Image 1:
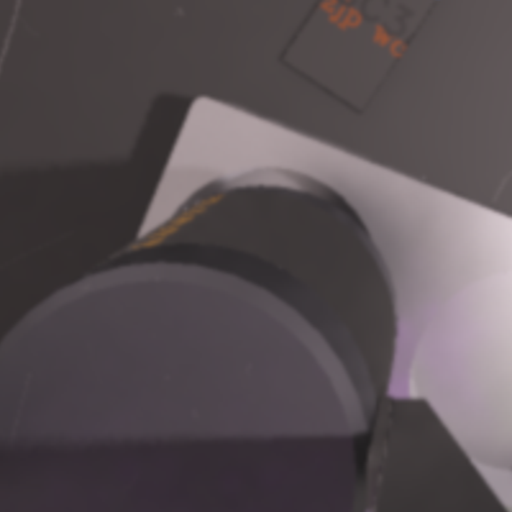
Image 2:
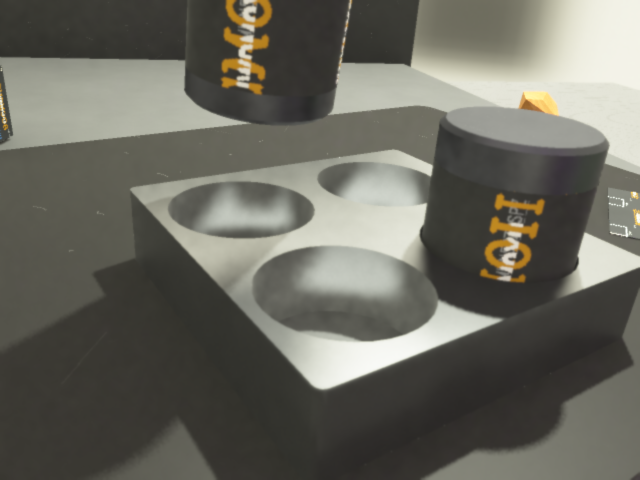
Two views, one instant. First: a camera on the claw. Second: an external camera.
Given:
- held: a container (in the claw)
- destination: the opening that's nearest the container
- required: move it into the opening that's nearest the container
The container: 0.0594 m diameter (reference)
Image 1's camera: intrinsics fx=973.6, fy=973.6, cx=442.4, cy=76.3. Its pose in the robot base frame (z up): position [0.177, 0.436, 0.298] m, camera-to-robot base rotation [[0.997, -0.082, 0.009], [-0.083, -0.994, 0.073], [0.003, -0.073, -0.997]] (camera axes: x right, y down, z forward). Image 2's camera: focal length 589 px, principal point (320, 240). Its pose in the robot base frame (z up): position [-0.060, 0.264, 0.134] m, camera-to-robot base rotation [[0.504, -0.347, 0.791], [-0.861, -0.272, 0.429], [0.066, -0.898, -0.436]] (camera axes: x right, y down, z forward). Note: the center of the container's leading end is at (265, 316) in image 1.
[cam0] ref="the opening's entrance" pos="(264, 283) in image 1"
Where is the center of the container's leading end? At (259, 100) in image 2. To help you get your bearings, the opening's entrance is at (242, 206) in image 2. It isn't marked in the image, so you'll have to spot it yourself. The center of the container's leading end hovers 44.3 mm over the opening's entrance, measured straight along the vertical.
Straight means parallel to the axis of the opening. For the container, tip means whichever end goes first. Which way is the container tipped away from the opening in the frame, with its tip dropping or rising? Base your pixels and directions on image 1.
rising
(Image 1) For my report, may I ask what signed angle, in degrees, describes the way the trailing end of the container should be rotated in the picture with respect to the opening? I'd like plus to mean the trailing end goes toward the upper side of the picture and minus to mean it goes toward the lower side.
+6.6°
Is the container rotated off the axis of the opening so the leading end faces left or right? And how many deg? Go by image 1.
0.6° right
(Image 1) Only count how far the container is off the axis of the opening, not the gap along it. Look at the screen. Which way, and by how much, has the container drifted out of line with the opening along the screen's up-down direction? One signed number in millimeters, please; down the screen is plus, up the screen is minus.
+1 mm
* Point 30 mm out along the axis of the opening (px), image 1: (241, 300)
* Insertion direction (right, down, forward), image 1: [0.00, 0.07, 1.00]
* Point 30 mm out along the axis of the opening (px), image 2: (243, 138)
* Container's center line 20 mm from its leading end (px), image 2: (264, 50)
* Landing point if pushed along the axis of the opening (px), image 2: (257, 202)
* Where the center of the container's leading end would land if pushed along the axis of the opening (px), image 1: (295, 288)
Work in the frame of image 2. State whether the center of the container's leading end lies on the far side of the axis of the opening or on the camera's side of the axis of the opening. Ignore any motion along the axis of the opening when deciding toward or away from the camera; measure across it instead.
Far side
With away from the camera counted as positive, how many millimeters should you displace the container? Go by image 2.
-5 mm
